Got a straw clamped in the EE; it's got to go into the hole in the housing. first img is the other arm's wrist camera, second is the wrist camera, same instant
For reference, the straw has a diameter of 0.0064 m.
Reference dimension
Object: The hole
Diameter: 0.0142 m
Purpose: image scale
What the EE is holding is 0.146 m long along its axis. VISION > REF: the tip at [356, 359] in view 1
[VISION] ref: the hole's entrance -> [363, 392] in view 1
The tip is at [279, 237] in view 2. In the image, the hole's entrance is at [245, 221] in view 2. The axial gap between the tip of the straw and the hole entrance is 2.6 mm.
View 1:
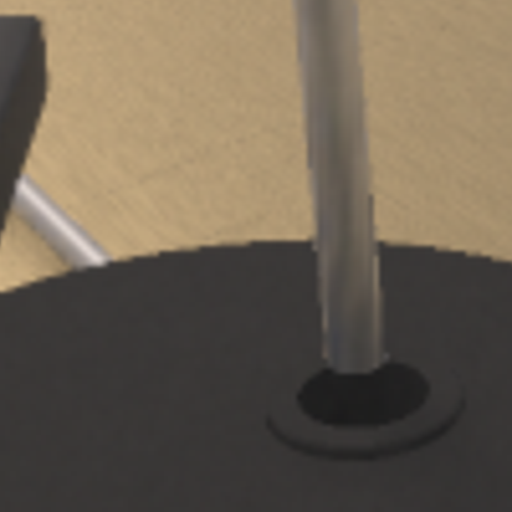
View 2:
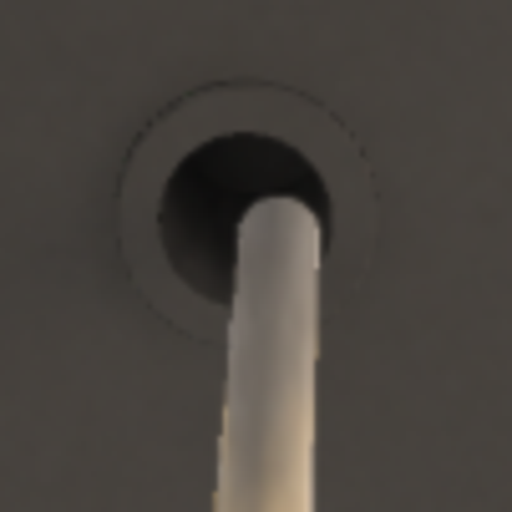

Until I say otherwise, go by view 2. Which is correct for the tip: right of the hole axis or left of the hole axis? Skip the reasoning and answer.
Right
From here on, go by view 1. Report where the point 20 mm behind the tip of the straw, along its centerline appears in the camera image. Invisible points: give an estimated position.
[341, 192]
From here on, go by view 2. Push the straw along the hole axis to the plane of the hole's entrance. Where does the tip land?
[279, 226]
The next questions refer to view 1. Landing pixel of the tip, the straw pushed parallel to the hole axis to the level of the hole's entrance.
[358, 380]
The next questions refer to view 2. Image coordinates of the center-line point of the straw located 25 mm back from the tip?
[272, 348]
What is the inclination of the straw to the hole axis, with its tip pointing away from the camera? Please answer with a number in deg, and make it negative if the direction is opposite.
-0.1
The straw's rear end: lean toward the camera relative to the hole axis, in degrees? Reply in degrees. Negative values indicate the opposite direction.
-0.1
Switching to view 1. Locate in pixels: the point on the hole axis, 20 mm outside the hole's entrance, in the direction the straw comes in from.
[348, 225]
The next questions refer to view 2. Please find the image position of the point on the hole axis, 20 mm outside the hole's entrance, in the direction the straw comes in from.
[239, 307]
